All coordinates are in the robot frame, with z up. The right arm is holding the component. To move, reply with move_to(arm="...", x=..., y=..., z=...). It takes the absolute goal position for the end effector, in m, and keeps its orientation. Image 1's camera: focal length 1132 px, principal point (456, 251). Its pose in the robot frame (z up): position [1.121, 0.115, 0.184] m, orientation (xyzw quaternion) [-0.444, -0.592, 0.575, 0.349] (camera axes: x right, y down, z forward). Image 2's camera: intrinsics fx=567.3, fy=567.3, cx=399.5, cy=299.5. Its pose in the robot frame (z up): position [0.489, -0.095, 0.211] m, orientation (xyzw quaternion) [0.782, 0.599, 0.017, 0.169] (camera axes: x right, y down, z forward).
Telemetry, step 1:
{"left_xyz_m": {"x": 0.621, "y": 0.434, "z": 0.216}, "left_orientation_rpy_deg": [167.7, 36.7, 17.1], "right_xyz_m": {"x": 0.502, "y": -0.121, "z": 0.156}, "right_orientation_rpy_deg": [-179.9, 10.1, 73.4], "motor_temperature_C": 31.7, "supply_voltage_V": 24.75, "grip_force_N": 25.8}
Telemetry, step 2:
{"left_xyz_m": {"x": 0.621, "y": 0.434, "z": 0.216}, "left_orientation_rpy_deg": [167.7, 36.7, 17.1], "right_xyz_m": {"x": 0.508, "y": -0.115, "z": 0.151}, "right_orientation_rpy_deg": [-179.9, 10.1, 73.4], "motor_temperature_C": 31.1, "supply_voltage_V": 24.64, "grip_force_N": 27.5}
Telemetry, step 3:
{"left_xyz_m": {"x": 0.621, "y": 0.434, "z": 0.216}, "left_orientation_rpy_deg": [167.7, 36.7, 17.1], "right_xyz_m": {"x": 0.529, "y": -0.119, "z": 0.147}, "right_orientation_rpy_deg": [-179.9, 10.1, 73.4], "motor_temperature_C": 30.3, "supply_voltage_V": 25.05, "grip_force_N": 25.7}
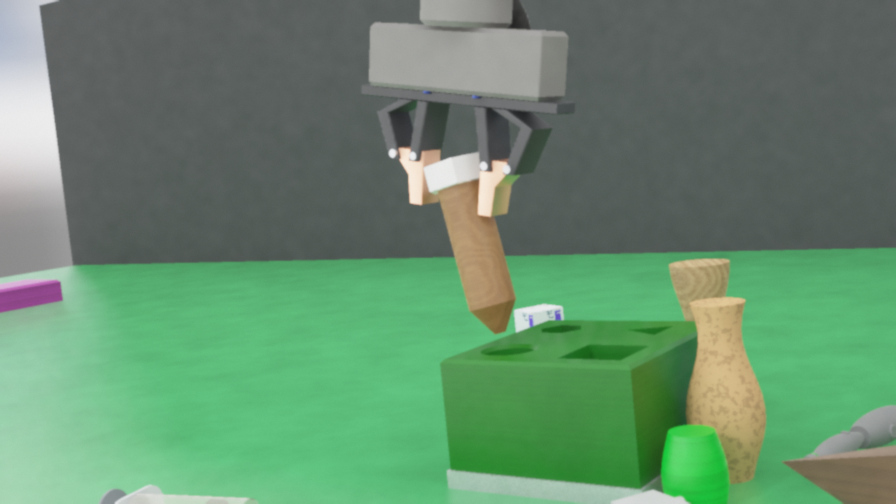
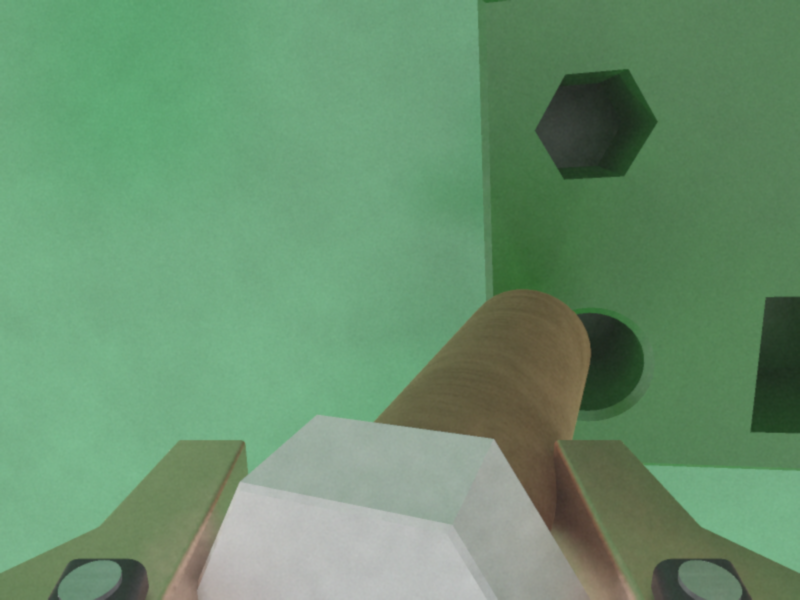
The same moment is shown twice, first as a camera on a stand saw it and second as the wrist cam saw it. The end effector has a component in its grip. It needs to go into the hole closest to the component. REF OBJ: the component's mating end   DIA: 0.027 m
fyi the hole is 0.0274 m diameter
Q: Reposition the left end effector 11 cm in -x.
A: move_to(arm="left", x=0.511, y=0.434, z=0.216)
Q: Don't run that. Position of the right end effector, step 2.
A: {"x": 0.508, "y": -0.115, "z": 0.151}
